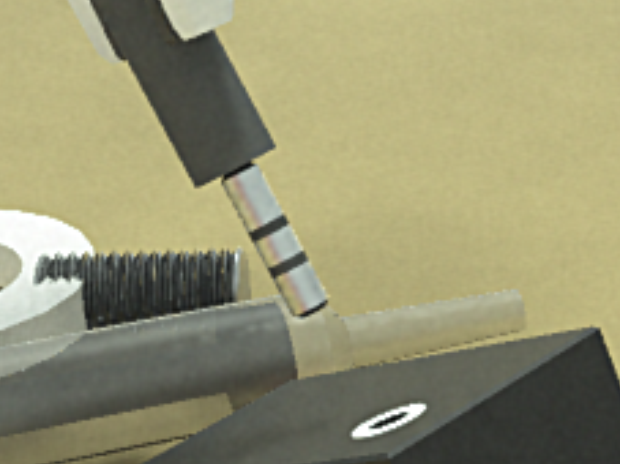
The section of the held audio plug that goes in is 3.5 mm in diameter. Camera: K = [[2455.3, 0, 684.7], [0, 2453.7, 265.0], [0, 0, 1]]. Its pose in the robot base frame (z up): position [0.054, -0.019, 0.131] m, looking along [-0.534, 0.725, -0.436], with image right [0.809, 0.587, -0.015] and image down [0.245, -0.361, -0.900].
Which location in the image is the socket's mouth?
(388, 421)

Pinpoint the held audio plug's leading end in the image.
(313, 312)

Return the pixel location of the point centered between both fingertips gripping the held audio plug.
(170, 42)

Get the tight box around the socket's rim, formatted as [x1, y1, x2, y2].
[367, 412, 409, 430]

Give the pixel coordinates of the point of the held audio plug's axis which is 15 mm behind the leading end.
(230, 157)

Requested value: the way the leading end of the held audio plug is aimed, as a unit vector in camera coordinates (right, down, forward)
[0.45, 0.88, 0.14]

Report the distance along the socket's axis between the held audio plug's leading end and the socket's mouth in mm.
10.1 mm

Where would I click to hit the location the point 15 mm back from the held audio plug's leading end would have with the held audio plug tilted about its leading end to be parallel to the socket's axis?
(248, 150)

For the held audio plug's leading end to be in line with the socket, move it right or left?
right

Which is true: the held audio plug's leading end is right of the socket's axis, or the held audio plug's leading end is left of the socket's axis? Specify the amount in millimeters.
left, 2.4 mm

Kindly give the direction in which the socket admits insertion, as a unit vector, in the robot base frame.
[0.41, 0.00, -0.91]

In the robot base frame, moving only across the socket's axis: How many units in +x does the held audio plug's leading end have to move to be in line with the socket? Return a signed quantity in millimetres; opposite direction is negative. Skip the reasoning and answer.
5.8

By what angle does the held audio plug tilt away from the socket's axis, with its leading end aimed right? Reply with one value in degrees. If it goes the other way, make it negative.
6.1

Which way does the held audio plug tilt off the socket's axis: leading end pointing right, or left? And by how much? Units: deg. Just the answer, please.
right, 6.1°

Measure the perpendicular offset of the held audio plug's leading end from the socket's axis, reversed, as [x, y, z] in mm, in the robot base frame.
[5.8, -2.1, 2.6]

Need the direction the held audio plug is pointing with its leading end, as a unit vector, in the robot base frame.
[0.51, 0.05, -0.86]

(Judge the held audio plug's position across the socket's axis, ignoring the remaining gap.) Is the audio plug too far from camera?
Yes

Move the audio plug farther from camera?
No
